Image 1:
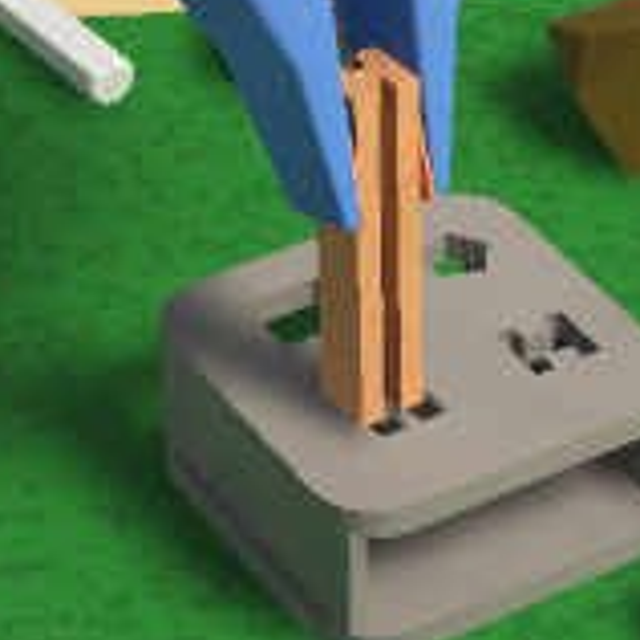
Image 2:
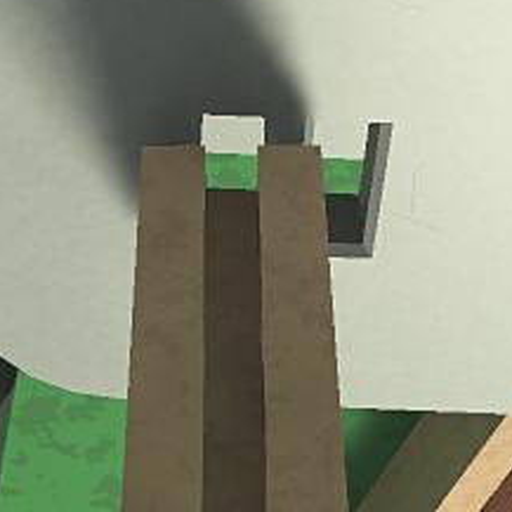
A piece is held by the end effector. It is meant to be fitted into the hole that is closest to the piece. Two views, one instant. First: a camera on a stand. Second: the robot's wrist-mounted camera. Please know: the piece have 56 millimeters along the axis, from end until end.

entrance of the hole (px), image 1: (392, 402)
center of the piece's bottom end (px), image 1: (372, 397)
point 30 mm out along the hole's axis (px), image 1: (392, 240)
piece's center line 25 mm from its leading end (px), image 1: (369, 258)
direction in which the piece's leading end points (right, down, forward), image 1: [-0.03, 0.84, 0.54]
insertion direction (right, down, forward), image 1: [-0.05, 0.82, 0.57]
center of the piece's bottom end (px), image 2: (231, 209)
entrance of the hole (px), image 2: (285, 189)
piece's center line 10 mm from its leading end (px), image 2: (232, 338)
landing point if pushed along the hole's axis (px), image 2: (231, 183)
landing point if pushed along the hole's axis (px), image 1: (372, 409)

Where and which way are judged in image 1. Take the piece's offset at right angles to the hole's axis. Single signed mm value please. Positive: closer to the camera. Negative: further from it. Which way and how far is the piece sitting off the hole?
1.5

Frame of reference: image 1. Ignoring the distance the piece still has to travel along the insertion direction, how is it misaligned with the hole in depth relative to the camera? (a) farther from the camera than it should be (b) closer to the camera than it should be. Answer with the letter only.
b

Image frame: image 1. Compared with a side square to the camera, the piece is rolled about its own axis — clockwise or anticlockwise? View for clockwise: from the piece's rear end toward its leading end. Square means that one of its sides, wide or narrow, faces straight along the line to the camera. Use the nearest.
anticlockwise

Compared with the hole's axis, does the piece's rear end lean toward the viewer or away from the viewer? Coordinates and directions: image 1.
away

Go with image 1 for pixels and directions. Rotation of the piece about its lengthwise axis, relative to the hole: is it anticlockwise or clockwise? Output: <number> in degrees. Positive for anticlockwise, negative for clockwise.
3.5
